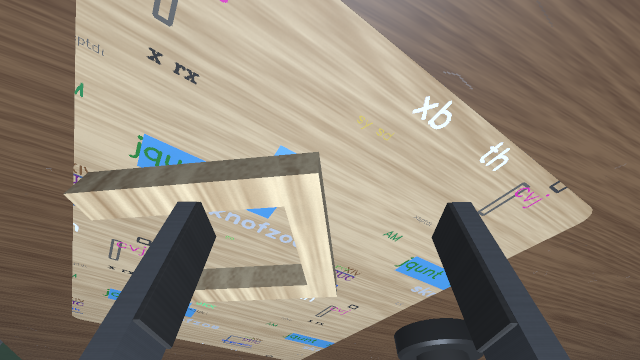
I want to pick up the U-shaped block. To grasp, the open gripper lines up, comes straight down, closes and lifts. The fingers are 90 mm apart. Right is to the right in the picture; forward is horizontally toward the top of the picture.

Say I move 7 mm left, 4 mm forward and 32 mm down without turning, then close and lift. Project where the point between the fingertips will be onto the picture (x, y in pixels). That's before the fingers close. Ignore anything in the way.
[309, 163]

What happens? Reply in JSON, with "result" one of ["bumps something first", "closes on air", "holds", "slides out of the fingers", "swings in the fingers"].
{"result": "bumps something first"}

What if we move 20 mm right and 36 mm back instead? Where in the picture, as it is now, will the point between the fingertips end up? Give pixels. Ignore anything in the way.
[364, 268]
